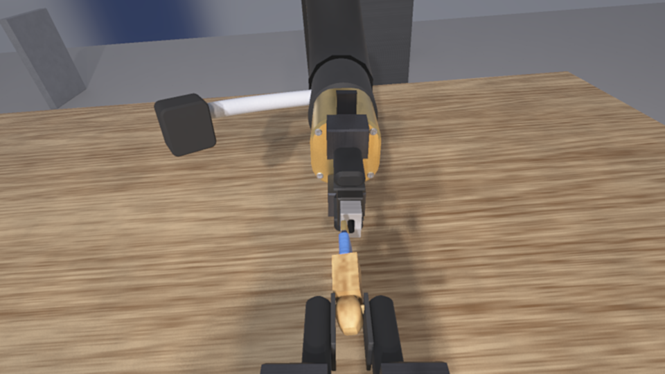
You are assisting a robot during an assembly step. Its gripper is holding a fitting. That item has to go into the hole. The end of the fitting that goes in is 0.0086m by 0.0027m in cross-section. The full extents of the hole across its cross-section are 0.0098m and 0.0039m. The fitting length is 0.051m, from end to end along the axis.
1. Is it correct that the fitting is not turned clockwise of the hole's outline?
Yes

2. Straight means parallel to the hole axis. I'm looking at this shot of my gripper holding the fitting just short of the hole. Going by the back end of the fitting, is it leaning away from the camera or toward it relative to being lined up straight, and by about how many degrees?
Away from the camera, 6°

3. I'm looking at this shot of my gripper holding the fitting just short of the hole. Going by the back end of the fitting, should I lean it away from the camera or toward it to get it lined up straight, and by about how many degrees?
Toward the camera, 6°

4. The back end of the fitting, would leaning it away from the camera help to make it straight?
No

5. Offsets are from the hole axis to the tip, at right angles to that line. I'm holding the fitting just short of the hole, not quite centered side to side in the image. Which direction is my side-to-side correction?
Rightward.

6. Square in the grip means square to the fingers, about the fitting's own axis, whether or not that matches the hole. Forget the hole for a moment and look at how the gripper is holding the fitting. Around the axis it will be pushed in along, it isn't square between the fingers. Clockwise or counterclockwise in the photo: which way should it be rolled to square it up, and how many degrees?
clockwise, 10 degrees

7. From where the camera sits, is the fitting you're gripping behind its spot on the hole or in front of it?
In front

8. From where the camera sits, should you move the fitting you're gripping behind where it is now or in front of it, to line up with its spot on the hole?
Behind

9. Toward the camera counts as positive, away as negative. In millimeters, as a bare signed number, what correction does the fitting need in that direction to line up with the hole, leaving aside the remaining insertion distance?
-10.5
